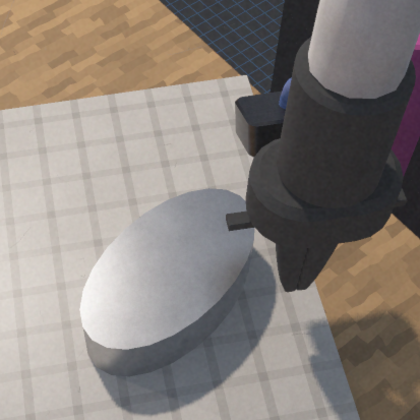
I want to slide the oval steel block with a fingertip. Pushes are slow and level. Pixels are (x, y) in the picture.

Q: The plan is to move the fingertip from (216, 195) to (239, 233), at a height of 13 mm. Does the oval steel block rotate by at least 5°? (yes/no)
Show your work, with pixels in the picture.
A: In the picture, it goes mostly down.
The center of mass is at (170, 279). Projected to the push's height, it's at (170, 286).
The push's line passes right of the center of mass.
Pushing down, right of the center of mass, turns it clockwise.
Answer: yes
